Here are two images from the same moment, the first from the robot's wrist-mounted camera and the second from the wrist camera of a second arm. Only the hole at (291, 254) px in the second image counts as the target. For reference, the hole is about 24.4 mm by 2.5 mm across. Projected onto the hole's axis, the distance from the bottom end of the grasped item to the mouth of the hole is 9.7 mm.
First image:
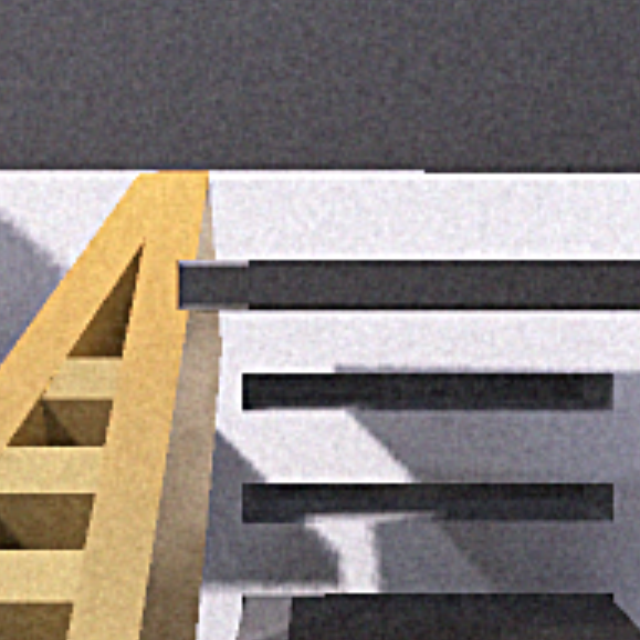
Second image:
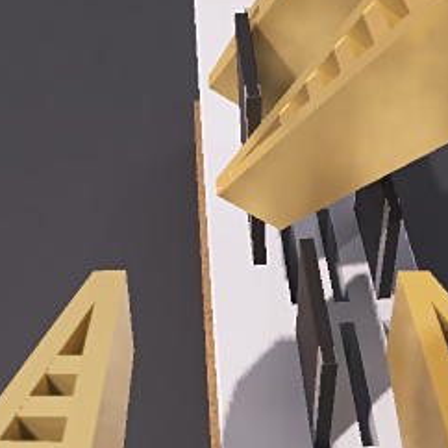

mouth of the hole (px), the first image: (428, 392)
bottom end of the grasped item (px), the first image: (436, 294)
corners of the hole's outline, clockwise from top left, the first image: (242, 373), (612, 372), (612, 411), (242, 412)
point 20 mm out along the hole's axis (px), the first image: (450, 415)
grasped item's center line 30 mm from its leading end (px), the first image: (458, 286)
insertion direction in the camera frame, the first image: [-0.03, 0.00, 1.00]
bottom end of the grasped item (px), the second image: (253, 215)
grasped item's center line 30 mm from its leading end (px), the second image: (247, 62)
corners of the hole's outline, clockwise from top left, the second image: (277, 211), (290, 210), (306, 304), (291, 305)
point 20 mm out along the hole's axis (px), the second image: (293, 163)
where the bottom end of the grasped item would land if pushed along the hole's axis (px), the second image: (254, 257)
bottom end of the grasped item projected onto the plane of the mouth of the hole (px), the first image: (427, 293)
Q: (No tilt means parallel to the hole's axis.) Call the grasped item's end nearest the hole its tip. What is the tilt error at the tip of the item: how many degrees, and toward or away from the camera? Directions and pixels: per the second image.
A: 2.0° away from the camera
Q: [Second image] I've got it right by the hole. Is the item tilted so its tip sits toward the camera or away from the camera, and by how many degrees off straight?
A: Tip away from the camera, 2.0°
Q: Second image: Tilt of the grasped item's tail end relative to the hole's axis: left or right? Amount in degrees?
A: left, 0.9°
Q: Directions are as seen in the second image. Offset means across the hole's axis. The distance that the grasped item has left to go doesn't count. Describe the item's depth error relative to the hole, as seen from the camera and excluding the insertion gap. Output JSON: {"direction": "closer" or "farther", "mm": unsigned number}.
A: {"direction": "closer", "mm": 1}
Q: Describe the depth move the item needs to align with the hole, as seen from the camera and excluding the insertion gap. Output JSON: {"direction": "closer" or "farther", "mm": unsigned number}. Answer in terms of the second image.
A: {"direction": "farther", "mm": 1}
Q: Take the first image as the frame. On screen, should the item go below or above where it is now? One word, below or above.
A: below
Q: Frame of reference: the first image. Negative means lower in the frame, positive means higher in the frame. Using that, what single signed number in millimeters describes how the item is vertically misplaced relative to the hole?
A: +6 mm
